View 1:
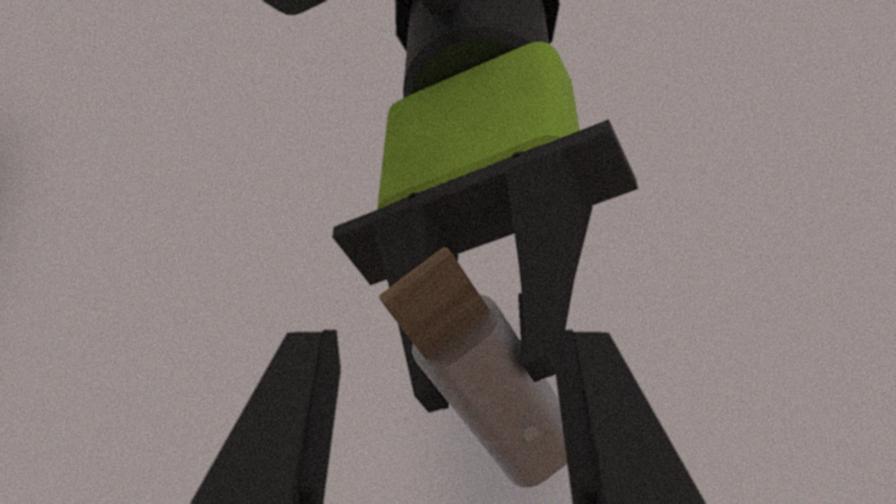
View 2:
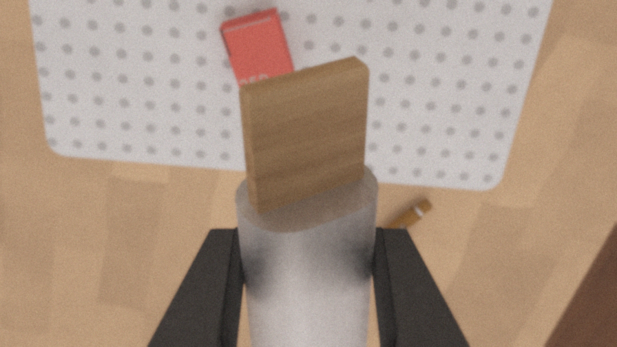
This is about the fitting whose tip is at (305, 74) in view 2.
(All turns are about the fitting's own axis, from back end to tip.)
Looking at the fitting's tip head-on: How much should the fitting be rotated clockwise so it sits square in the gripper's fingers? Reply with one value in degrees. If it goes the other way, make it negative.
28
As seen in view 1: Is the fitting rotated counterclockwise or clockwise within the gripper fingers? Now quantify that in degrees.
Counterclockwise, 28 degrees
